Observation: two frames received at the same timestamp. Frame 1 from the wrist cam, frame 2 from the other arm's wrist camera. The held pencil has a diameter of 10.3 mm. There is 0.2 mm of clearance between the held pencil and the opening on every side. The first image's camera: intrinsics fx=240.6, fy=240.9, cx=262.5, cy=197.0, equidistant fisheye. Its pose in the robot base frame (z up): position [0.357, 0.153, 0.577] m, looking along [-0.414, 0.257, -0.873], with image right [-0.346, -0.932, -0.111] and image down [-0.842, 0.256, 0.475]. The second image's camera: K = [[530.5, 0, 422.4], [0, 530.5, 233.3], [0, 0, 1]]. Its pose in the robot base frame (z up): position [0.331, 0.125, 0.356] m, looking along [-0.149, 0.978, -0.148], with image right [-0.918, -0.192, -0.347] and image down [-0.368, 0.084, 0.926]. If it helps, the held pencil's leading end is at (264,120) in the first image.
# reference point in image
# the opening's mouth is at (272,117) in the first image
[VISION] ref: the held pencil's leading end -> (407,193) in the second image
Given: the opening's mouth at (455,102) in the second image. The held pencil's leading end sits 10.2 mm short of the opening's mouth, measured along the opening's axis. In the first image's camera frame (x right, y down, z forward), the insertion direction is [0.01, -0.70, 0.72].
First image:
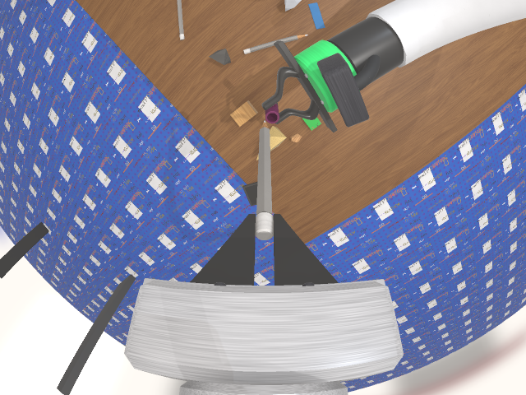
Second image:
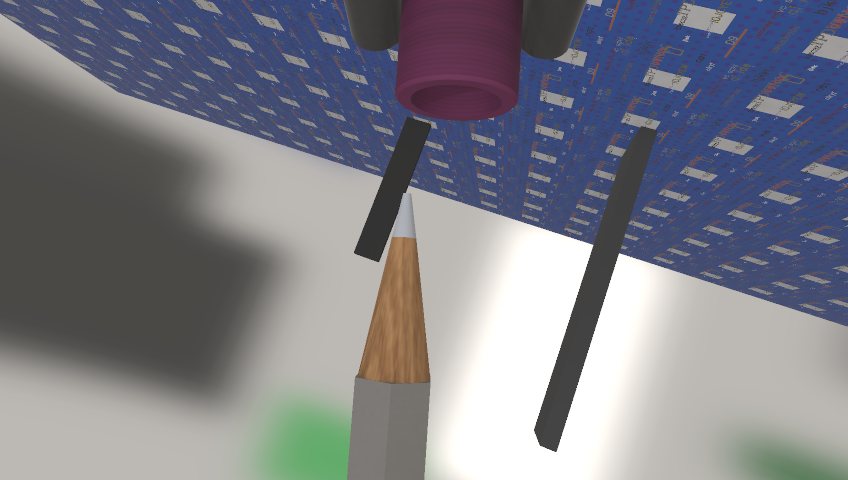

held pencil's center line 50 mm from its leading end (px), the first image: (264,147)
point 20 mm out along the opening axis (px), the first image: (272,126)
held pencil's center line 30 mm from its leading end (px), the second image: (389,437)
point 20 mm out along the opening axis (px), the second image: (445,272)
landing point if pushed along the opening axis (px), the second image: (412,115)
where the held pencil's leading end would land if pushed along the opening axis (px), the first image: (264,116)

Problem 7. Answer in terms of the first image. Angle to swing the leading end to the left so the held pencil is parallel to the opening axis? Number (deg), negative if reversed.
0.0

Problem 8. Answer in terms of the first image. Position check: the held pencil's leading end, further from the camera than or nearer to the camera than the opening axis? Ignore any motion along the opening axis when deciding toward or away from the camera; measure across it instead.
nearer

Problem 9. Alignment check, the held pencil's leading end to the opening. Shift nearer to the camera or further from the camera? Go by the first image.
further

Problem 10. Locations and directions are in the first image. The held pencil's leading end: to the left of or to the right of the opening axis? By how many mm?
left, 7.7 mm

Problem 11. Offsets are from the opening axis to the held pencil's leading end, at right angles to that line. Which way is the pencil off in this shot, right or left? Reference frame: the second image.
It's off to the left.

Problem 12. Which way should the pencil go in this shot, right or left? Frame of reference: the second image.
It should go right.
